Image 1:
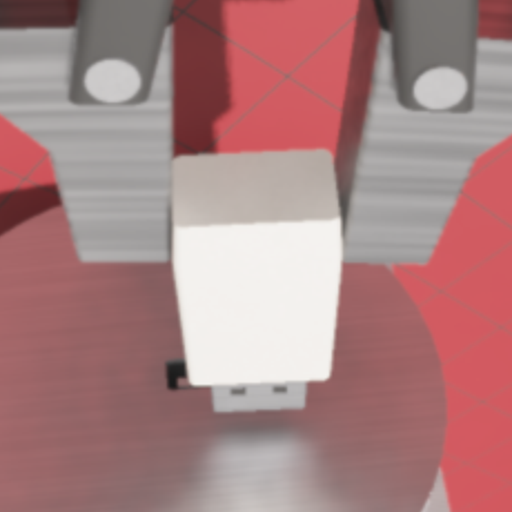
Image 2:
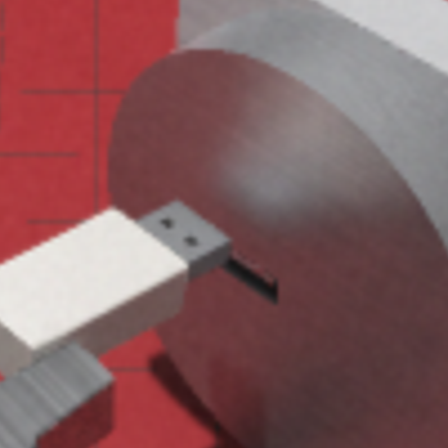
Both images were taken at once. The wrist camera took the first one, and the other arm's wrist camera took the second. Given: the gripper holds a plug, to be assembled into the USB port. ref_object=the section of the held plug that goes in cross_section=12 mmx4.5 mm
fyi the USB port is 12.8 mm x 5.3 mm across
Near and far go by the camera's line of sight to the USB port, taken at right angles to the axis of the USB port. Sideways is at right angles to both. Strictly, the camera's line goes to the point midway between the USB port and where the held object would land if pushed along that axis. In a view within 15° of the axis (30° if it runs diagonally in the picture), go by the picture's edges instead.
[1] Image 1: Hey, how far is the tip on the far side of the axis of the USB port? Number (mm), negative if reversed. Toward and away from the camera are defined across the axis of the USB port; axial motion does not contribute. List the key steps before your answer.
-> Image 1: tip at (258, 395), USB port at (211, 370)
Image 2: tip at (202, 230), USB port at (247, 273)
Let g be the gap along the axis, d the offset away from image 1's camera, and s the offset to the right in image 1
s ≈ 6.3 mm
In image 1 it looks -3.6 mm out along the axis: 0.57 g + 0.82 d - 0.03 s = -3.6
In image 2 it looks 2.3 mm out along the axis: 0.83 g + 0.47 d + 0.31 s = 2.3
Solving: g = 4.6 mm, d = -7.3 mm
So: -7.3
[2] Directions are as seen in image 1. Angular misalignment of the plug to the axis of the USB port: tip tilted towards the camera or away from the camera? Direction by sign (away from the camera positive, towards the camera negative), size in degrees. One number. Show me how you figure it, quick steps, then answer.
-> Tip at (258, 395)
30 mm back along its center line: (256, 266)
If it were straight, that would be at (258, 246)
The difference has a component of 19.3 px towards the camera
At about 6.97 px/mm, that's 19.3 / 6.97 = 2.8 mm
Its rear end leans asin(2.8 / 30) = 5° that way, so its tip points away from the camera
So: +5
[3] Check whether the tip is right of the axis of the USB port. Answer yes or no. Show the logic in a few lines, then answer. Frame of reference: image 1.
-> Tip at (258, 395), USB port at (211, 370)
Gap along the axis ≈ 4.6 mm
Pushed straight in, it lands at (258, 414)
Its miss has a component of 45.5 px right
Scale that way ≈ 7.25 px/mm
Offset = 45.5 / 7.25 = 6.3 mm
So: Yes
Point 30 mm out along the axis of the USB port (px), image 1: (202, 226)
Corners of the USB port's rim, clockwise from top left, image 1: (164, 359), (254, 351), (259, 382), (167, 390)
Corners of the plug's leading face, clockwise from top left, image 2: (177, 198), (232, 239), (228, 261), (173, 221)
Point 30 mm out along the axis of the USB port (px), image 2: (106, 361)
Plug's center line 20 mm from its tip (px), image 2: (110, 278)
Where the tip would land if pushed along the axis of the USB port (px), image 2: (223, 217)
